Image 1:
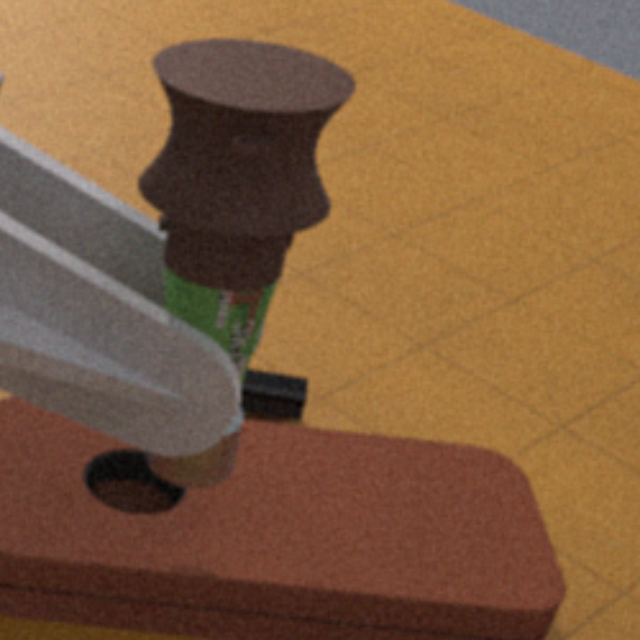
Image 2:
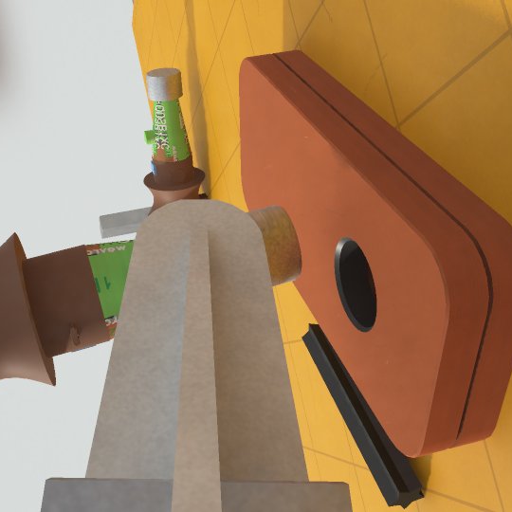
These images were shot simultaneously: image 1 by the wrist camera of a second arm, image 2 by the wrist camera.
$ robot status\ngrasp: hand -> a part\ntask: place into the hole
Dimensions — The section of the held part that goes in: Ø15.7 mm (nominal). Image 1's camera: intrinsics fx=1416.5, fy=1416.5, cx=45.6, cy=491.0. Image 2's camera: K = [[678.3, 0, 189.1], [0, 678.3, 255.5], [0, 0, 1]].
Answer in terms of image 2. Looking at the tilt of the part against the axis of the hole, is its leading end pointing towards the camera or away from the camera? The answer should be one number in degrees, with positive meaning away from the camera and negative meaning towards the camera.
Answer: -1

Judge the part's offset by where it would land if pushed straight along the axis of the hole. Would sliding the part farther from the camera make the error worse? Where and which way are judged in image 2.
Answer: Yes

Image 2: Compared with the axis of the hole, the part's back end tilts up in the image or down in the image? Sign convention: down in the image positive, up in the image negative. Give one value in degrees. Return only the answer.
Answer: 4

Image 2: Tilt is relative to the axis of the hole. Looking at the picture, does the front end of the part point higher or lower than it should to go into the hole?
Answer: higher
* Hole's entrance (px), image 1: (135, 480)
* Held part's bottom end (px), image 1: (189, 463)
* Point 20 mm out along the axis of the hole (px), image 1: (151, 393)
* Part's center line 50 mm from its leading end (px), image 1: (233, 200)
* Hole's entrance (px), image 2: (354, 284)
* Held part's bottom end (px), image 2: (287, 241)
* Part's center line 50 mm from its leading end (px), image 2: (41, 307)
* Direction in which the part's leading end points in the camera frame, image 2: [0.96, -0.25, 0.15]
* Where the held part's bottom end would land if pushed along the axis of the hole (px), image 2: (340, 231)
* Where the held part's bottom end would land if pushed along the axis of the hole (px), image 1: (179, 512)
